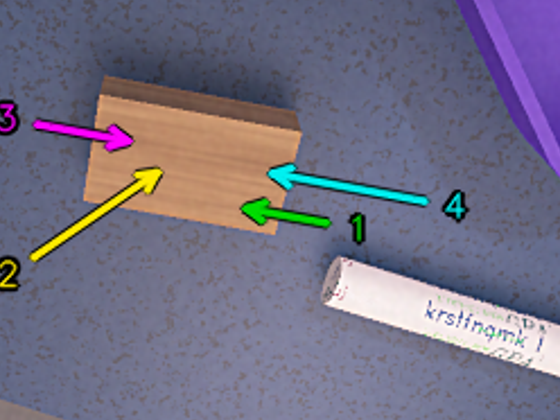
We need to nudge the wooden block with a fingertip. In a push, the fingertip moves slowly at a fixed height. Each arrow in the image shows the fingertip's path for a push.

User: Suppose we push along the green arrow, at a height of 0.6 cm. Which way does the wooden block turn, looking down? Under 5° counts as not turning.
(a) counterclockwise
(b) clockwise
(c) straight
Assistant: b
